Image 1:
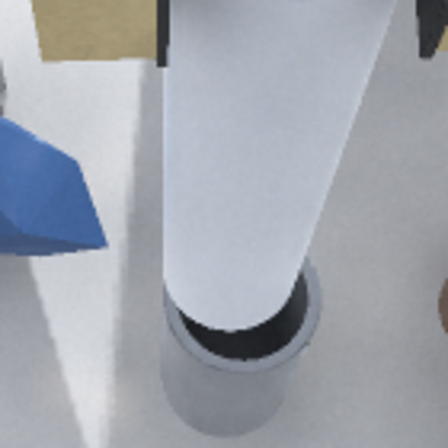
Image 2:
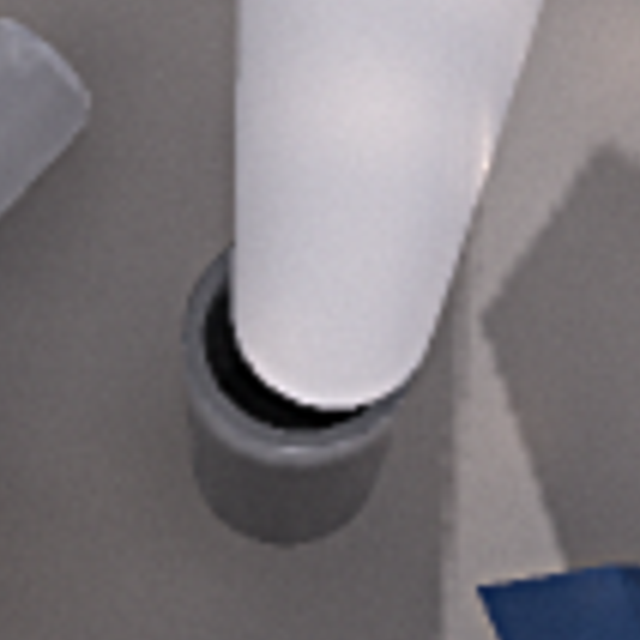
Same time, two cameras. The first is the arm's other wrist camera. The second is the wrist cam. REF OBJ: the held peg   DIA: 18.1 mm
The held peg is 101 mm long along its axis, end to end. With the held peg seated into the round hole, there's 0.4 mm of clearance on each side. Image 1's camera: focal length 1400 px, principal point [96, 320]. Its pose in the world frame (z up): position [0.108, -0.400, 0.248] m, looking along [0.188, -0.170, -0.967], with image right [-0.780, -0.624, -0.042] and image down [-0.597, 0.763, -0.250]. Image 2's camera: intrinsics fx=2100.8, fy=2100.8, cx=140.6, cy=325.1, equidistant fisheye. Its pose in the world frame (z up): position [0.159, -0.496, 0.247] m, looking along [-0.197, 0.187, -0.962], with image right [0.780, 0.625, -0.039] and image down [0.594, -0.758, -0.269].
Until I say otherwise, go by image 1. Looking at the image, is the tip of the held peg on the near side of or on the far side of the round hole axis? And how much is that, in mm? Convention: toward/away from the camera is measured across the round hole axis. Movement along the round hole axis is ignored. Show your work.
Image 1: tip at [228, 269], round hole at [242, 296]
Image 2: tip at [332, 316], round hole at [301, 335]
Let g be the gap along the axis, d the offset away from image 1's camera, and s the offset to the right in image 1
s ≈ -2.6 mm
In image 1 it looks 3.3 mm out along the axis: 0.27 g + 0.96 d + 0.02 s = 3.3
In image 2 it looks 2.1 mm out along the axis: 0.27 g - 0.96 d + 0.06 s = 2.1
Solving: g = 10.4 mm, d = 0.6 mm
Answer: far side, 0.6 mm
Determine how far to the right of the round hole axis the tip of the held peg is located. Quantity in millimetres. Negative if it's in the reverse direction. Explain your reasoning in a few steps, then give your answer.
Tip at [228, 269], round hole at [242, 296]
Gap along the axis ≈ 10.4 mm
Pushed straight in, it lands at [225, 290]
Its miss has a component of 18.3 px left
Scale that way ≈ 6.98 px/mm
Offset = 18.3 / 6.98 = 2.6 mm
Answer: -2.6
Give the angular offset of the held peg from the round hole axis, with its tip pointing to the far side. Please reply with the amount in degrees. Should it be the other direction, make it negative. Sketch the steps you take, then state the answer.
If it were straight, the held peg would be seen about 17° from end-on
It's seen about 16° from end-on
Its rear end leans 17 - 16 = 1° to the near side, so its tip points to the far side
Answer: +1
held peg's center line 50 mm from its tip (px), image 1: [252, 138]
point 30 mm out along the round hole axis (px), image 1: [256, 232]
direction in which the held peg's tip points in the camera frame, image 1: [0.04, 0.23, 0.97]
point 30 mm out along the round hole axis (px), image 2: [313, 239]
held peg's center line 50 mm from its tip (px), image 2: [369, 103]
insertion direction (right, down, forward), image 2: [0.04, 0.27, 0.96]
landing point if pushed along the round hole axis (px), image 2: [327, 346]
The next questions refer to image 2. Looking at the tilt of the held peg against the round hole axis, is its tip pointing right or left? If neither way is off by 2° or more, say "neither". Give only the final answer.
neither
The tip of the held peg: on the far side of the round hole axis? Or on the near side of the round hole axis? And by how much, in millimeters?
near side, 0.6 mm
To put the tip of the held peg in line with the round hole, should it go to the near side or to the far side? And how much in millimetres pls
far side, 0.6 mm
